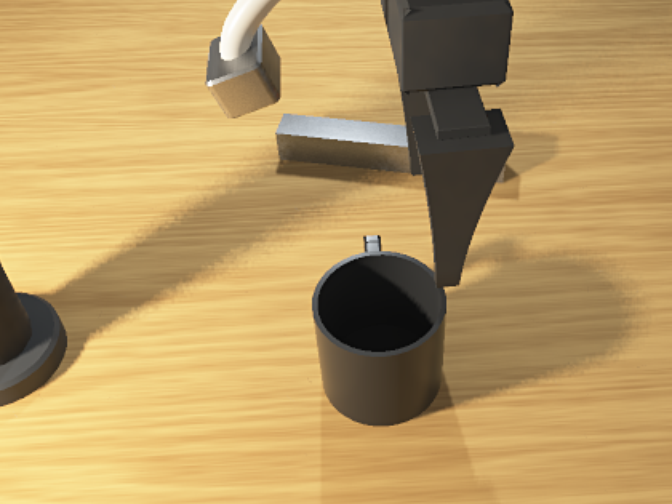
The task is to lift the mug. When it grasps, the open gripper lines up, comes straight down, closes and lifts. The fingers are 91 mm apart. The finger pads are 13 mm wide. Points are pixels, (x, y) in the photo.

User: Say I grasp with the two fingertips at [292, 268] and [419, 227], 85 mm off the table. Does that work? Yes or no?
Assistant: No
